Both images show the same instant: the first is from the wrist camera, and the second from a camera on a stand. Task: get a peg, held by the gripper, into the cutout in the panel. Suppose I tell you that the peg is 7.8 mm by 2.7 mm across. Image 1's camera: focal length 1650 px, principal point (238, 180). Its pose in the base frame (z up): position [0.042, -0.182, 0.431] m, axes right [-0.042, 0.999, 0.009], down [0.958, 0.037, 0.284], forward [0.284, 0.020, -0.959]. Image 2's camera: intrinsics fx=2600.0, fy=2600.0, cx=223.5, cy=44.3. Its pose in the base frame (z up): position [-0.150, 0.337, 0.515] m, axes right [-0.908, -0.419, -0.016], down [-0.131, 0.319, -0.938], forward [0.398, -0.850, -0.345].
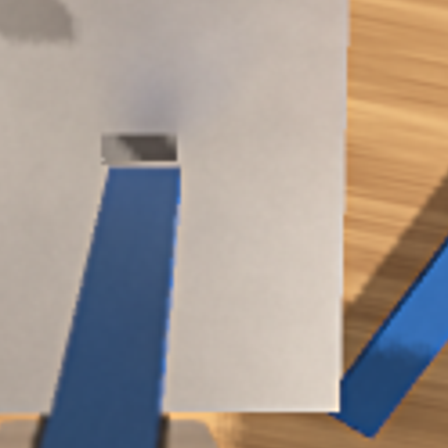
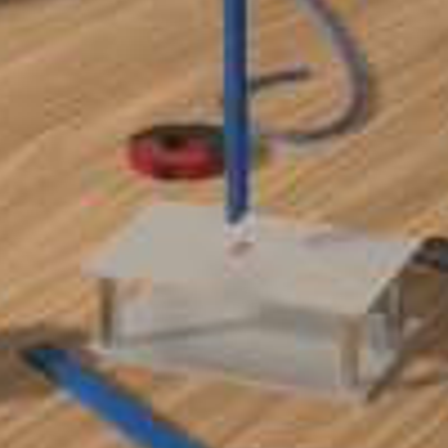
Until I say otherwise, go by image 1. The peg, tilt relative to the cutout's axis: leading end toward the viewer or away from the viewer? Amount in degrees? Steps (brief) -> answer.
If it were straight, the peg would be seen about 17° from end-on
It's seen about 17° from end-on
Its tail end leans 17 - 17 = 0°
=> 0°
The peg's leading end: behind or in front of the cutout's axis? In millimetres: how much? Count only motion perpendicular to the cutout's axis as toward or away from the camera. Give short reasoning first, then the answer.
Image 1: leading end at (145, 176), cutout at (138, 150)
Image 2: leading end at (237, 218), cutout at (242, 249)
Let g be the gap along the axis, d the offset away from image 1's camera, and s the offset to the right in image 1
s ≈ 1.2 mm
In image 1 it looks 2.7 mm out along the axis: 0.27 g + 0.96 d - 0.01 s = 2.7
In image 2 it looks 7.5 mm out along the axis: 0.91 g + 0.23 d - 0.35 s = 7.5
Solving: g = 8.6 mm, d = 0.4 mm
=> behind, 0.4 mm
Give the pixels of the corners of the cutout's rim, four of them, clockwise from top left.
(100, 134), (176, 134), (177, 165), (101, 165)
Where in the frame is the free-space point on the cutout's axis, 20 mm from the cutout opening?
(129, 201)
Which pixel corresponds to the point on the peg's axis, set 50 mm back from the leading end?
(117, 349)
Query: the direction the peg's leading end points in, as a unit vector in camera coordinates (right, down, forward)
[-0.01, -0.28, 0.96]
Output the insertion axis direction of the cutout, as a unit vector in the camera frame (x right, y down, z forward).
[-0.01, -0.28, 0.96]
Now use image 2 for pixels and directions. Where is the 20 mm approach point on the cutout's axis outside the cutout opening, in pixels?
(241, 173)
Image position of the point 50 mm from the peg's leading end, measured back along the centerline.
(234, 24)
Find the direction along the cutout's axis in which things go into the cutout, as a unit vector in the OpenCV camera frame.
[0.02, 0.94, 0.34]
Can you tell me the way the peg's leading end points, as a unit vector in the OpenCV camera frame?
[0.02, 0.94, 0.34]
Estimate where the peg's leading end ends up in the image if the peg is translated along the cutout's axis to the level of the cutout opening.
(238, 250)
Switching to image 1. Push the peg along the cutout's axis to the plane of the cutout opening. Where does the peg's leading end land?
(148, 155)
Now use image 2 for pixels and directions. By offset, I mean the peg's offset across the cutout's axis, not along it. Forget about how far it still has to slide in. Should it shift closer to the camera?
No
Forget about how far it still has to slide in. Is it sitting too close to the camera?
Yes
